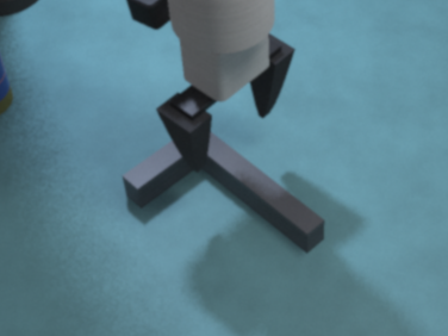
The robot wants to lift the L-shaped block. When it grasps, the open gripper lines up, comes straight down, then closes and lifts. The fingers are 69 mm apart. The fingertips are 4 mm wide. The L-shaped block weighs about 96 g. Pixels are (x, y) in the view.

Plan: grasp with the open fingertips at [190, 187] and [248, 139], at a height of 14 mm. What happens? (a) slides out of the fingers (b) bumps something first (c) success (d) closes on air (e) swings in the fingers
c
